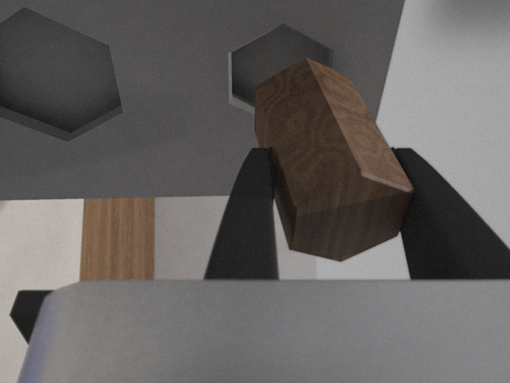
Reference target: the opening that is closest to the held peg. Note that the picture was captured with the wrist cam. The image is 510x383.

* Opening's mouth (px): (279, 78)
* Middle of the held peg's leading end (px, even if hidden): (300, 103)
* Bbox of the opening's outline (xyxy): [231, 30, 329, 119]
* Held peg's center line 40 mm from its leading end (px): (339, 197)
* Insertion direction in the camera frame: [-0.03, -0.70, 0.71]
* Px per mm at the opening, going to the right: 3.3
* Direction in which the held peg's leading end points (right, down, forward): [-0.16, -0.70, 0.70]
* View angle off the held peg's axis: 39 degrees
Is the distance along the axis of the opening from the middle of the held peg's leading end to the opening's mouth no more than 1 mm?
No
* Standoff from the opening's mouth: 7.1 mm
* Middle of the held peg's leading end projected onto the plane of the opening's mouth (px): (297, 90)
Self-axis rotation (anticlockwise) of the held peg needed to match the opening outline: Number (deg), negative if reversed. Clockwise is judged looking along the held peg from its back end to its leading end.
0
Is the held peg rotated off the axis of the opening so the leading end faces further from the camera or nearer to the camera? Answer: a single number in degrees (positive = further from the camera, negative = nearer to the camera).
-2
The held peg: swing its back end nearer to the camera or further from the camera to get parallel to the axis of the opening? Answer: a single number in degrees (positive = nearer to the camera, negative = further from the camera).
+2
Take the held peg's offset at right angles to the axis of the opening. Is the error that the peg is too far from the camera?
Yes
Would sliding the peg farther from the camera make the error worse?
Yes
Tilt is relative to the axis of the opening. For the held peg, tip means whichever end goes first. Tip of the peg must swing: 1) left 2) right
2
